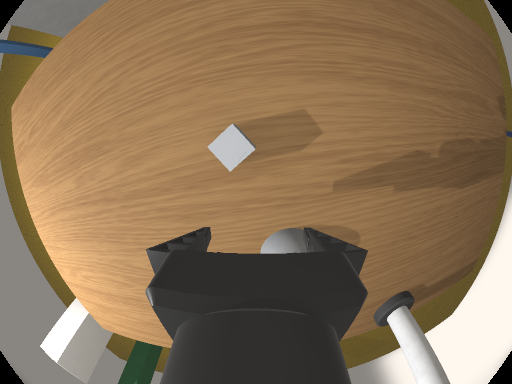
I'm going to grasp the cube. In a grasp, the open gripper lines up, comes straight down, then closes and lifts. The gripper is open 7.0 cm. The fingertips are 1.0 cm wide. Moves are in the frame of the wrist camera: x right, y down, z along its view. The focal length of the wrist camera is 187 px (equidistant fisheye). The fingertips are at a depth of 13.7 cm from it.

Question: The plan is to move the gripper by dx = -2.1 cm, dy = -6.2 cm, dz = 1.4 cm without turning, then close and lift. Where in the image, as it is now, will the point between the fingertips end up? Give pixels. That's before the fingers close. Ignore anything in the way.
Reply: (231, 154)

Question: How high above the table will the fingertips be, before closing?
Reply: 1.6 cm

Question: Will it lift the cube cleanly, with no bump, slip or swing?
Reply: Yes
